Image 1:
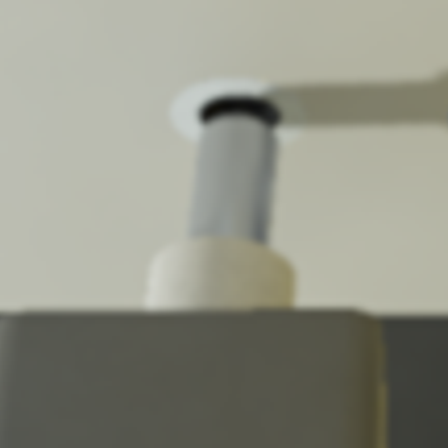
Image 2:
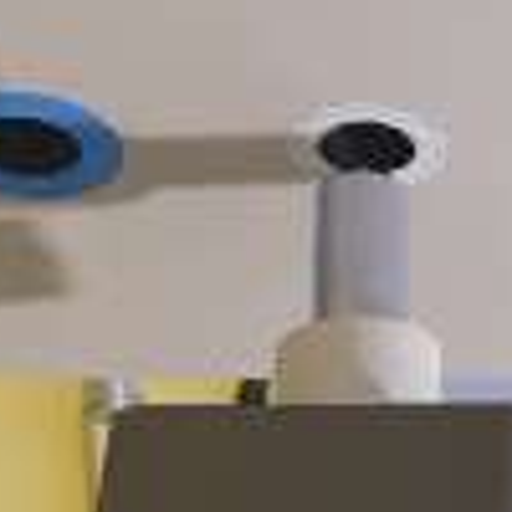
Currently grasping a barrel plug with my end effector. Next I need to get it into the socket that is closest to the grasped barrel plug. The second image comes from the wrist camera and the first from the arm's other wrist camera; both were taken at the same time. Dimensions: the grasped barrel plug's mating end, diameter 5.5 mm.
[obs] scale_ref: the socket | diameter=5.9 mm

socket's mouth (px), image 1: (239, 115)
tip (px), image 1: (240, 130)
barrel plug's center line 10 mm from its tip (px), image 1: (226, 260)
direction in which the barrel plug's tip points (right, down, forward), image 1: [0.04, -0.76, 0.65]
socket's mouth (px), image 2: (367, 148)
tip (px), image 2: (362, 183)
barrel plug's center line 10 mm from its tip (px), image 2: (358, 337)
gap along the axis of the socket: 1.8 mm
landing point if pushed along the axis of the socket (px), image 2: (364, 157)
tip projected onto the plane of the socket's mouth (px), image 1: (242, 107)

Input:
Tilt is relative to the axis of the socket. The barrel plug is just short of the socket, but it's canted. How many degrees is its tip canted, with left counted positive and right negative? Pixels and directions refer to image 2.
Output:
+2°

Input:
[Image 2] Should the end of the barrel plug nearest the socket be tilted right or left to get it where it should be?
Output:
right

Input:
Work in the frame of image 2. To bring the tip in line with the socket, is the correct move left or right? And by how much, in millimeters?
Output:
right, 0.1 mm

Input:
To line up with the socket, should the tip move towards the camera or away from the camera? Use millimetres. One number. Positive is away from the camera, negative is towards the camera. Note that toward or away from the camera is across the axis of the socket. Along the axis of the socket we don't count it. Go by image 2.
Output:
-1.0

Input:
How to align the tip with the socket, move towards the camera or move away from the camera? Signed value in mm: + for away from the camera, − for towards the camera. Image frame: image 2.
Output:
-1.0

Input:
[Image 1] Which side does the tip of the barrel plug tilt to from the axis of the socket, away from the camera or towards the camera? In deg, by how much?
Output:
away, 2 degrees

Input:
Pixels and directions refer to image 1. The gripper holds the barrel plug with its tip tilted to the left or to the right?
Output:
The tip is tilted to the right.

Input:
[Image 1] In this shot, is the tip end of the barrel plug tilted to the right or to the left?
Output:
It's tilted to the right.
